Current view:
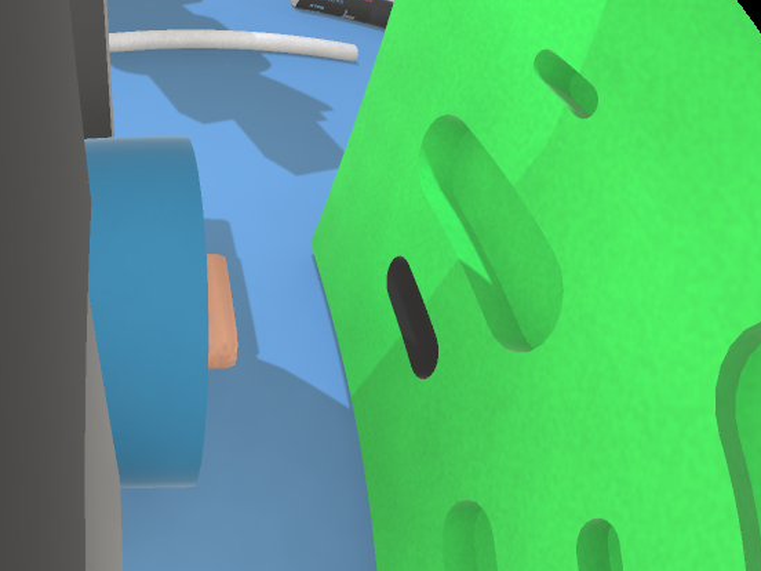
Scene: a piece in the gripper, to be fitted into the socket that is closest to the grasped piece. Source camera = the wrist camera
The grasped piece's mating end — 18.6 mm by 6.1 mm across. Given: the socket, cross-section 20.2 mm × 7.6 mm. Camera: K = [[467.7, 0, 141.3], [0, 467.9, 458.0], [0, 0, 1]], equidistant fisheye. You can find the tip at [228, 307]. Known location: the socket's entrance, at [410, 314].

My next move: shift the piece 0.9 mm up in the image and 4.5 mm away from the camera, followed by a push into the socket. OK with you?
No. That move goes the wrong way. Shift the piece 0.9 mm up in the image and 4.5 mm toward the camera. Then guide it straight in.
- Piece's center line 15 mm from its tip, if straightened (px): [119, 308]
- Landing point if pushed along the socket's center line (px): [395, 318]
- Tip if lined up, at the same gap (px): [235, 301]
